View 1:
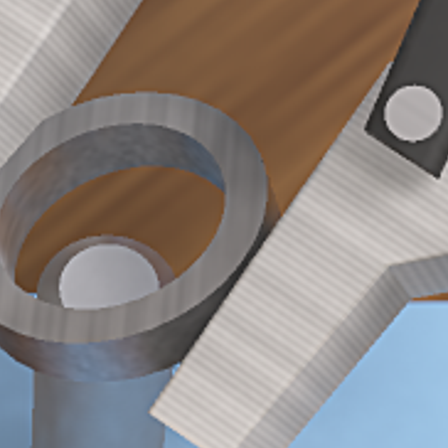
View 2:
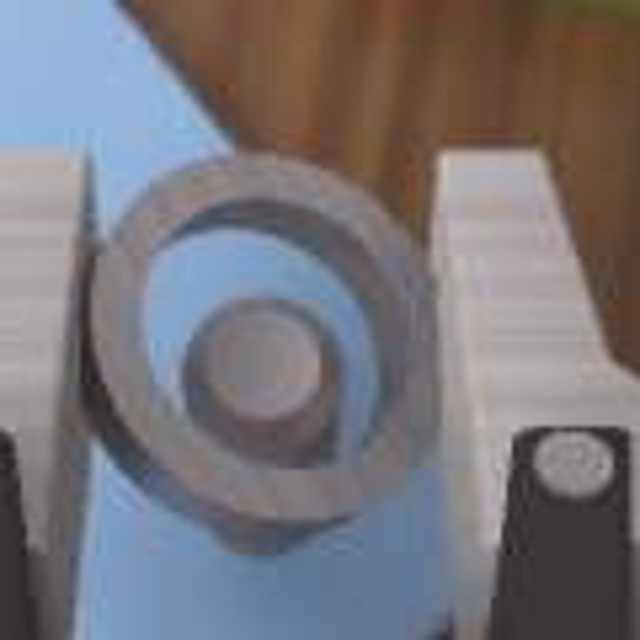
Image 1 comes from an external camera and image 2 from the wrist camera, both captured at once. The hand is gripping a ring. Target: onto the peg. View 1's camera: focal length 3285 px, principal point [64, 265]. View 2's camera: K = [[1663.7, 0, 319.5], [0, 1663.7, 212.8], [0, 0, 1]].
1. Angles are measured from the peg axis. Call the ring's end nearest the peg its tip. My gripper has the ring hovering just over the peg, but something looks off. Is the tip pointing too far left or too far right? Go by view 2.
Too far left.
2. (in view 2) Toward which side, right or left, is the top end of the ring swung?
right
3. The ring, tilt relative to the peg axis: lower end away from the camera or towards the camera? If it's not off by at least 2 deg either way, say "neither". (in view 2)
neither
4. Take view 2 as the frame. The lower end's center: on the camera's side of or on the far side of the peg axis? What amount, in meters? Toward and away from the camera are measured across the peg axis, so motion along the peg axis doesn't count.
Camera's side, 0.0012 m
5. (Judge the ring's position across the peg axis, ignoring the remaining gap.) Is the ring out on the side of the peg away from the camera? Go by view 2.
No
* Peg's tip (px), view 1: [109, 288]
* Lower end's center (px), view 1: [127, 256]
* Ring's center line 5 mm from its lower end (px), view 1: [111, 219]
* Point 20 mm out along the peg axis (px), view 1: [117, 172]
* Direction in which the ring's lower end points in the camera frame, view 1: [0.28, 0.62, 0.73]
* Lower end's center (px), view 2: [251, 356]
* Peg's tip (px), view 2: [263, 363]
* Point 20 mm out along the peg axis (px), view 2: [262, 257]
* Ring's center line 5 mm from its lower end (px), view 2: [277, 332]
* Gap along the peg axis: 0.0049 m
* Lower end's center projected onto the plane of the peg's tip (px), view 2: [252, 379]
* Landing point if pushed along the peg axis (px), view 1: [125, 283]
